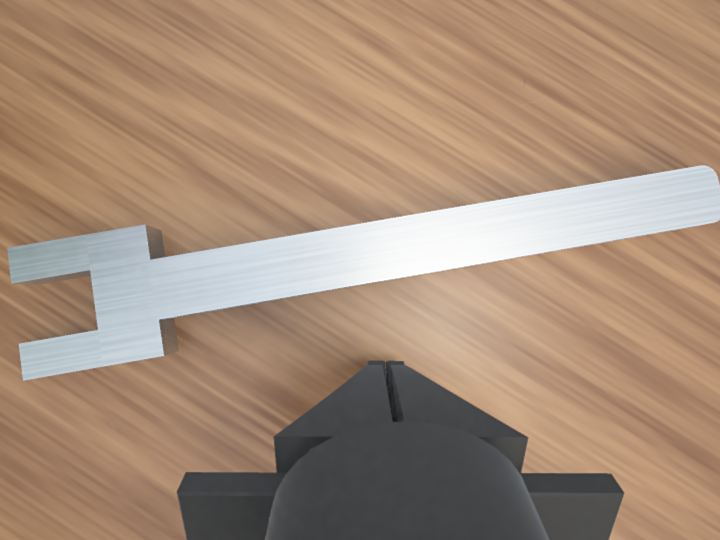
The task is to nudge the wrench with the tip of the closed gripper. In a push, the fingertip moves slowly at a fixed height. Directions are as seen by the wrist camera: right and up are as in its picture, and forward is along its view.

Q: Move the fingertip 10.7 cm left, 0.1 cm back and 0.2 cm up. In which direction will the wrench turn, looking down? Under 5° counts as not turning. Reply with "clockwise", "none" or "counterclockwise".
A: none

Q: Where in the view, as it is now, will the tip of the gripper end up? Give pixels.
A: (61, 368)

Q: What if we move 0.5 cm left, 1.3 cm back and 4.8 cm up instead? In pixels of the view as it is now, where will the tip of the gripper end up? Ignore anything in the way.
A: (369, 226)
